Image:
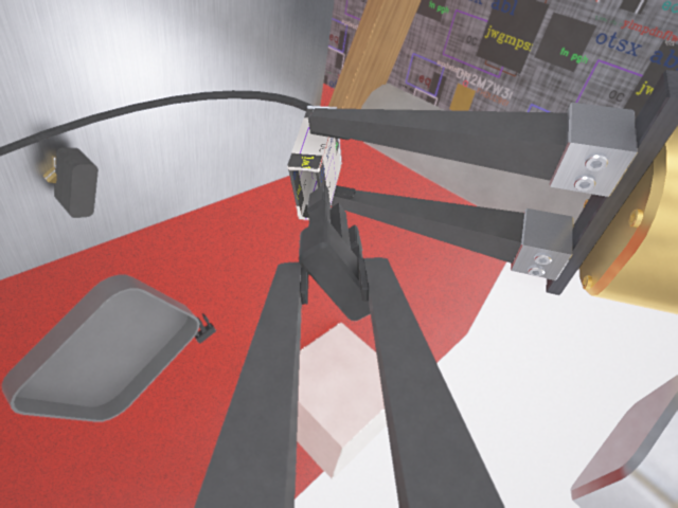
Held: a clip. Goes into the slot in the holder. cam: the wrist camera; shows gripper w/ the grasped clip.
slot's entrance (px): (307, 196)
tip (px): (334, 211)
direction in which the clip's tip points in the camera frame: [-0.04, -0.54, 0.84]
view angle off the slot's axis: 50°
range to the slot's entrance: 15.8 cm
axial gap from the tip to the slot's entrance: 4 mm
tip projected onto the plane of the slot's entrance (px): (336, 204)
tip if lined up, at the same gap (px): (305, 203)
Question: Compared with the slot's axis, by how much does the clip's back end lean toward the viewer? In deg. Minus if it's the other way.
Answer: 26
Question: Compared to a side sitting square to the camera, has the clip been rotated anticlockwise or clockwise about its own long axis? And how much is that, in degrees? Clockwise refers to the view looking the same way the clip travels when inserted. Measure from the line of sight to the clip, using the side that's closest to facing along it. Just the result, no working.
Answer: 30° anticlockwise
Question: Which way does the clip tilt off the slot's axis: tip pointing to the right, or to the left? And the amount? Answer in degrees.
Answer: 7° left
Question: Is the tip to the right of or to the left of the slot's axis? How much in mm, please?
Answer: 10 mm right
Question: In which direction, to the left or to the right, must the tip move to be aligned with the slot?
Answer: left
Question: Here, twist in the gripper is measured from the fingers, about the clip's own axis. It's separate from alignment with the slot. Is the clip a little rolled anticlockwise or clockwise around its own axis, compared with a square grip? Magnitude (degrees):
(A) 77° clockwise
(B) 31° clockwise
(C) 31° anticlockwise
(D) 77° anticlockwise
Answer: C
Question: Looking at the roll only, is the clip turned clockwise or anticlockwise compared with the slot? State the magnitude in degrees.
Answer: 31° anticlockwise
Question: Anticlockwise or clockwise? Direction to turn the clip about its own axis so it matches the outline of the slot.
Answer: clockwise
